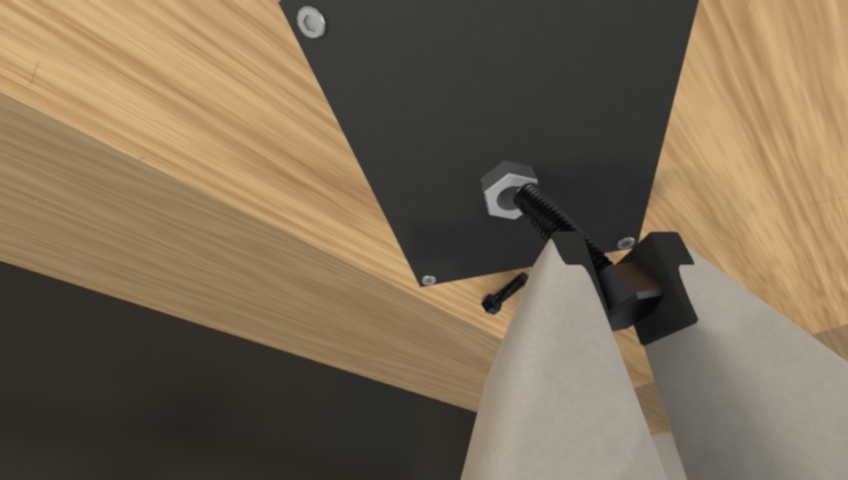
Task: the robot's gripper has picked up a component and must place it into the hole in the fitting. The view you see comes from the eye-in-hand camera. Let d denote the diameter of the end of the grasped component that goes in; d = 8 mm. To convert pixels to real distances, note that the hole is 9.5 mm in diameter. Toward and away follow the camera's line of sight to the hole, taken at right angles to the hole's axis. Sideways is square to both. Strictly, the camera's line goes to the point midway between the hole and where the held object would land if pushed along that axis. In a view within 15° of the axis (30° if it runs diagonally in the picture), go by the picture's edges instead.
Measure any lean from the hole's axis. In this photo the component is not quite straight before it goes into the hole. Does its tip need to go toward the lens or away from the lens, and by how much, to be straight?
Away from the lens, 8°
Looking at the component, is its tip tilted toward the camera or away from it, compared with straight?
toward
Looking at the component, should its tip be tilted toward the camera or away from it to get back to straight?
away
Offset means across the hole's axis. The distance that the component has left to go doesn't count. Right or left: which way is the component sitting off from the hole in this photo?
right
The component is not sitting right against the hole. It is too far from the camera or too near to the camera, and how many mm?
Too near to the camera, by 7 mm.
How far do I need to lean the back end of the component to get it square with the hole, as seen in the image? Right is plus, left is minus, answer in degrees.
-14°
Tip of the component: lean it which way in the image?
Right
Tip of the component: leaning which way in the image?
Left
